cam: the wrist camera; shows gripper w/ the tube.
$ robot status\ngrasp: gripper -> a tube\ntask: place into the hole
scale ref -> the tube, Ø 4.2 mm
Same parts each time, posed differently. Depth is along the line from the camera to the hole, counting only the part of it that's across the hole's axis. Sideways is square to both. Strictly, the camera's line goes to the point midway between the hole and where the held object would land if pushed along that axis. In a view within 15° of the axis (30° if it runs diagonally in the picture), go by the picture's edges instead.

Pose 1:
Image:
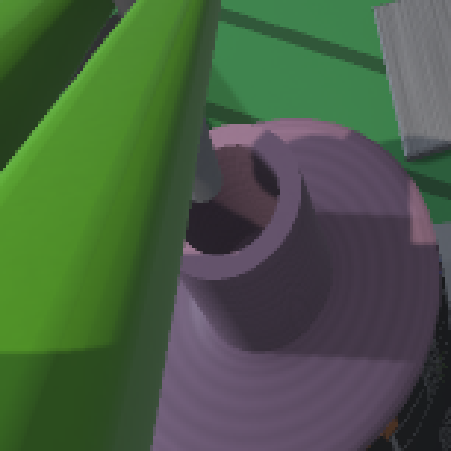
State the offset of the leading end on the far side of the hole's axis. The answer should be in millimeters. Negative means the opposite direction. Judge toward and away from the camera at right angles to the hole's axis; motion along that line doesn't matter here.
-1.5
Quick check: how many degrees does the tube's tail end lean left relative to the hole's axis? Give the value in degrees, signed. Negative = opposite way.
-3
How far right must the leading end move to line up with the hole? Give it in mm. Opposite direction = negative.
+1.5
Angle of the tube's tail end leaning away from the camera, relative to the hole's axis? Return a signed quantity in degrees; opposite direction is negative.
-6
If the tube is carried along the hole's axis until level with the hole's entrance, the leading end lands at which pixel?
[221, 216]

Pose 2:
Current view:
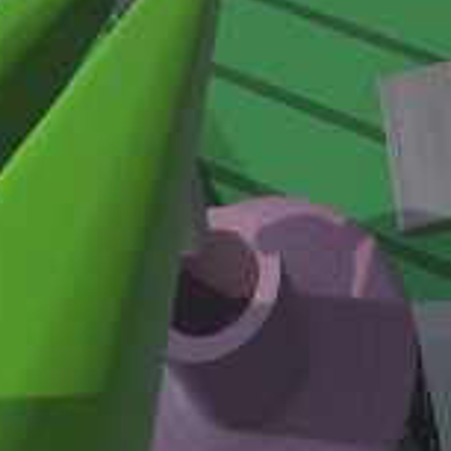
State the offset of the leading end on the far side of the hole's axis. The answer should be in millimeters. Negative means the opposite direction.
-4.8
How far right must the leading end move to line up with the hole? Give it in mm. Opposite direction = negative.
-0.5
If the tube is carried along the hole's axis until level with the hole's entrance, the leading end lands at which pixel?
[229, 312]

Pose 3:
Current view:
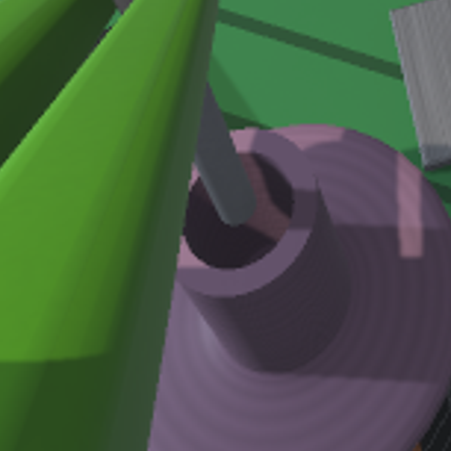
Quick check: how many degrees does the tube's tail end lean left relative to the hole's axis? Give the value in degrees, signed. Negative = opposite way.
-1
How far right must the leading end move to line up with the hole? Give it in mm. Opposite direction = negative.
-0.1
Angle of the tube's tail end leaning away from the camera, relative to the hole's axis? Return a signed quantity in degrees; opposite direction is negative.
-2
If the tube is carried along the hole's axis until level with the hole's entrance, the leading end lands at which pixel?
[239, 208]

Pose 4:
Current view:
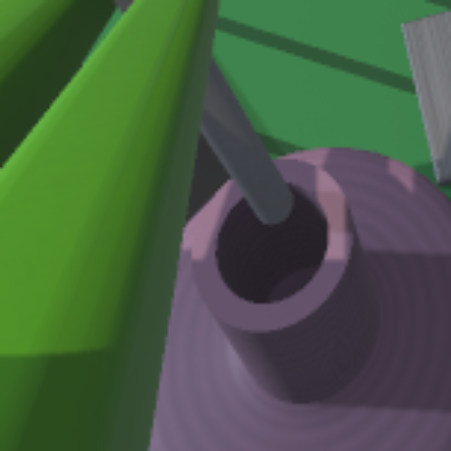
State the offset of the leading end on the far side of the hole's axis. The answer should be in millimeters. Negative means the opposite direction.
+2.6
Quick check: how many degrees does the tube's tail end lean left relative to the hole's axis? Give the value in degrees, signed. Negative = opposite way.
+3
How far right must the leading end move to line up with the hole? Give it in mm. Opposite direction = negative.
-1.7
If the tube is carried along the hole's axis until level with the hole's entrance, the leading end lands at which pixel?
[277, 211]

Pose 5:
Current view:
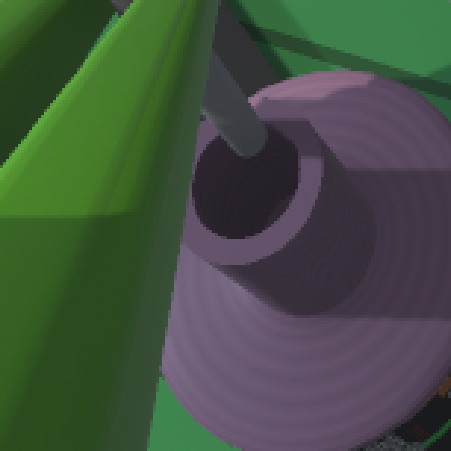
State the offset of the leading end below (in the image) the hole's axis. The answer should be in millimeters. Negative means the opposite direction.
-4.2
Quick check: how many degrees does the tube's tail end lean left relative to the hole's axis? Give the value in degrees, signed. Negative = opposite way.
-6
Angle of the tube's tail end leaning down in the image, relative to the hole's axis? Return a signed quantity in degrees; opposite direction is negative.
+3
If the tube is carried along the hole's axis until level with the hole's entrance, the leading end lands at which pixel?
[250, 138]

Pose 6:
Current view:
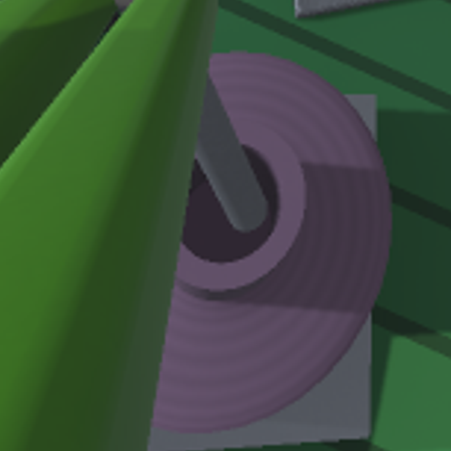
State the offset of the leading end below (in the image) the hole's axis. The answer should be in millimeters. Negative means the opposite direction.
+1.5
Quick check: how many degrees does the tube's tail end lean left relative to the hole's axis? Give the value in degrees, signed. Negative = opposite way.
+13
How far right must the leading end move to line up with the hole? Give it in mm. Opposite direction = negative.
-2.3
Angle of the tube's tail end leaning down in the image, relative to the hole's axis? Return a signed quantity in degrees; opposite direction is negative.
-13
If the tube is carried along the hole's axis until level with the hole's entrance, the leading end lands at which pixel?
[246, 216]

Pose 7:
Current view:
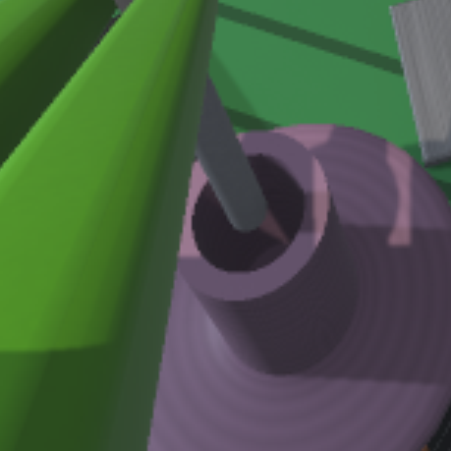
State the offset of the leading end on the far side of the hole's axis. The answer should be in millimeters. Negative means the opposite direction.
0.0
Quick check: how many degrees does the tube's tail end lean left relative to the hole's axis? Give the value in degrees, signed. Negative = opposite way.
0
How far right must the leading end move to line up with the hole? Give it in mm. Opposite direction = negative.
0.0
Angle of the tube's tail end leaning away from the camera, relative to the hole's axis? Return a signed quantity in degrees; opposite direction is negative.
0
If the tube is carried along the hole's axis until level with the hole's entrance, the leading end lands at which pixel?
[248, 211]
